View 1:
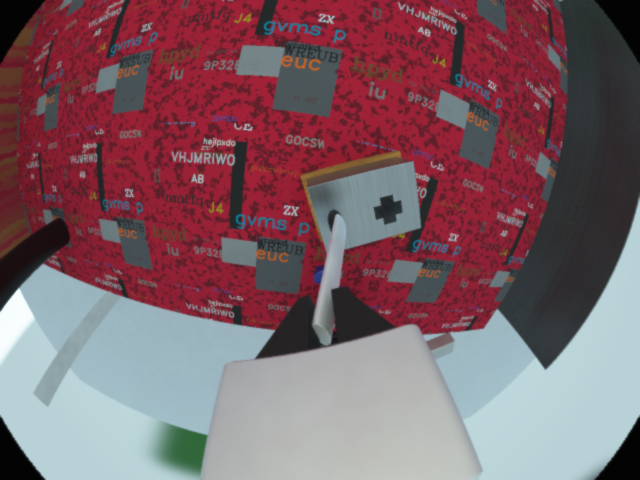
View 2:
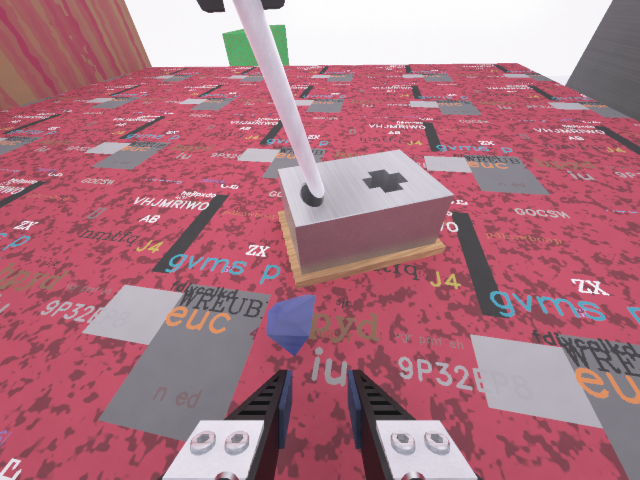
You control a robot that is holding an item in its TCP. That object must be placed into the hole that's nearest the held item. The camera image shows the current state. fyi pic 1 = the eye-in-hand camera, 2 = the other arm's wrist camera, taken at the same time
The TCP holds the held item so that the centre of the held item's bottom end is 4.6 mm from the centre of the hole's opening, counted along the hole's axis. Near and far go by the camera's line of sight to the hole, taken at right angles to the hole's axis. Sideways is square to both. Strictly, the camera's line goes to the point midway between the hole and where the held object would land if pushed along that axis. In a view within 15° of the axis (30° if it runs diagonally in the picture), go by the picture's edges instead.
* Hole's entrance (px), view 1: (336, 224)
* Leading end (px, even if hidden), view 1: (340, 225)
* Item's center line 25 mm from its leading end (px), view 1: (337, 243)
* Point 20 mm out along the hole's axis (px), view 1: (339, 233)
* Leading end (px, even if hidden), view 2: (315, 186)
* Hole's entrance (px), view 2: (311, 193)
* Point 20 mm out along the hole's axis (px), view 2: (308, 162)
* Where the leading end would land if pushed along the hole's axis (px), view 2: (316, 192)
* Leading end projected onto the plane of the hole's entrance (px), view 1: (339, 223)
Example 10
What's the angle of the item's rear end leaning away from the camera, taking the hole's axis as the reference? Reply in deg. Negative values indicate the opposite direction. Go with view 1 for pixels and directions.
6
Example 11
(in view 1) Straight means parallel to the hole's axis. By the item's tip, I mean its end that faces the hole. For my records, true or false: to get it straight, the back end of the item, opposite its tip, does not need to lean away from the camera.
True
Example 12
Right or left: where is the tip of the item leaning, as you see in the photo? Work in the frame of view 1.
right
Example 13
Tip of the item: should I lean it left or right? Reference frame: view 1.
Left.
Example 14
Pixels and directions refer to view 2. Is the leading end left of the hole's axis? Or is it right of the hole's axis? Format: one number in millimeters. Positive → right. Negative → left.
3.0
